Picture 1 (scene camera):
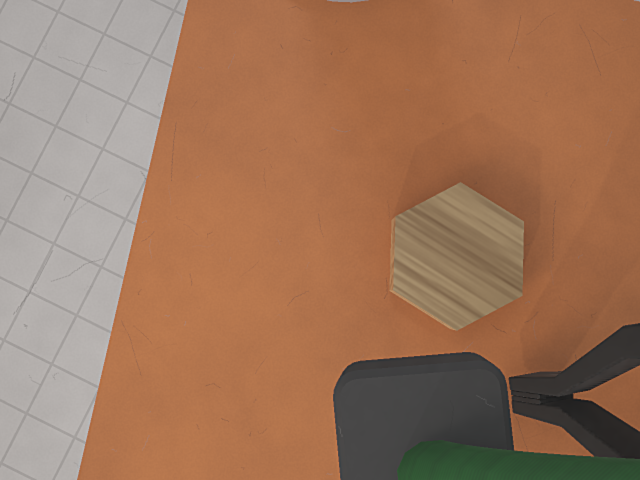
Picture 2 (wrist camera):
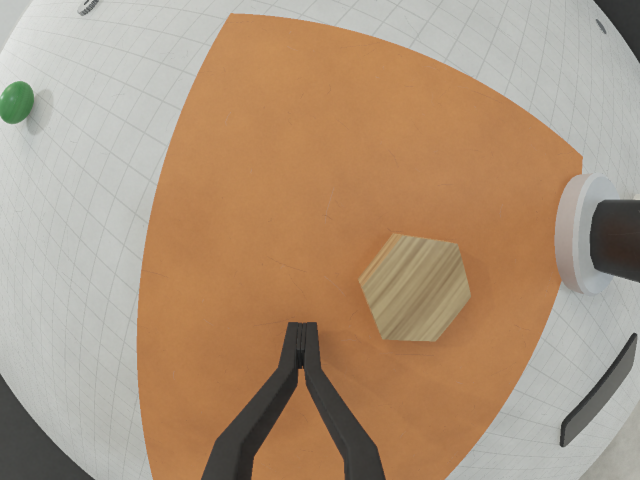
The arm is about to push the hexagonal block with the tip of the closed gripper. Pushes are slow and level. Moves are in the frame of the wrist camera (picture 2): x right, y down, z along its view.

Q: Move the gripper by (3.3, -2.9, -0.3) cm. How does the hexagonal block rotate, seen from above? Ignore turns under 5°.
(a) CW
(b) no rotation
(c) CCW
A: a
